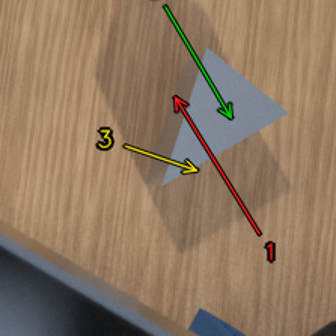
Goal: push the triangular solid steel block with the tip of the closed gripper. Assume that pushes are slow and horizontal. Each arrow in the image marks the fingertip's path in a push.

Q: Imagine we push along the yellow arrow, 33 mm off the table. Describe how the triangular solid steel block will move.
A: It slides, and turns counterclockwise by about 30° (seen from above).
